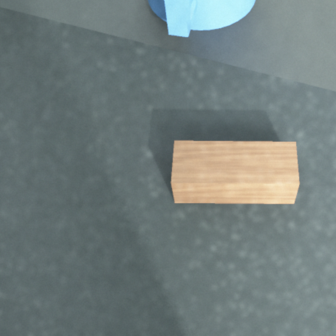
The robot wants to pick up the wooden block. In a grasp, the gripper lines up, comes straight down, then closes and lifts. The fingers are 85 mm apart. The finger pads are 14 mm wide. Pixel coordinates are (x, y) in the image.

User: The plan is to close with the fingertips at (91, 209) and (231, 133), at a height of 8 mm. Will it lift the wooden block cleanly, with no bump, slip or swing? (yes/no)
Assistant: no
